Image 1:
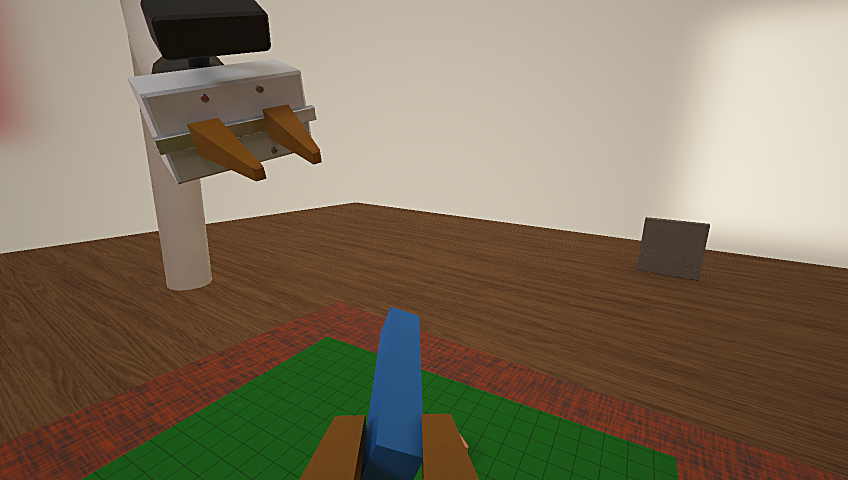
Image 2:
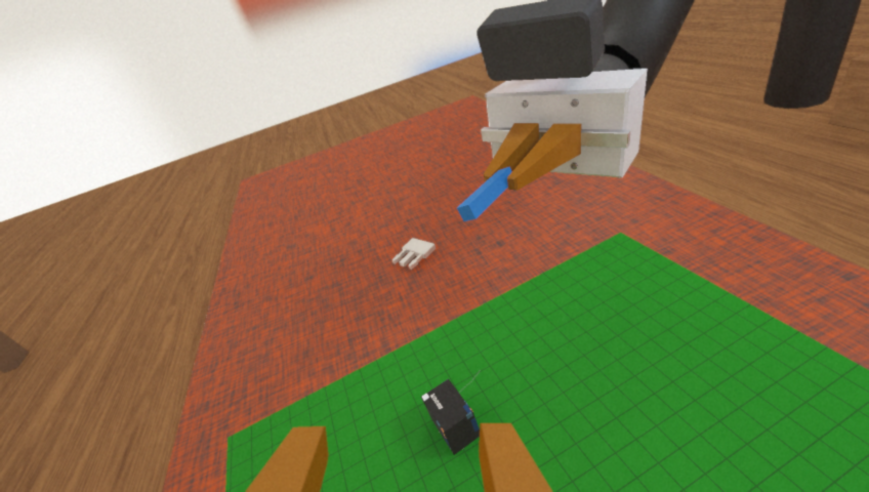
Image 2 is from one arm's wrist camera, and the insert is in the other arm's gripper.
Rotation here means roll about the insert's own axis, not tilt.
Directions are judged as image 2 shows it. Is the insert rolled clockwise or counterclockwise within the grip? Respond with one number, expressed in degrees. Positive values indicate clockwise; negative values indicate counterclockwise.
-21.5
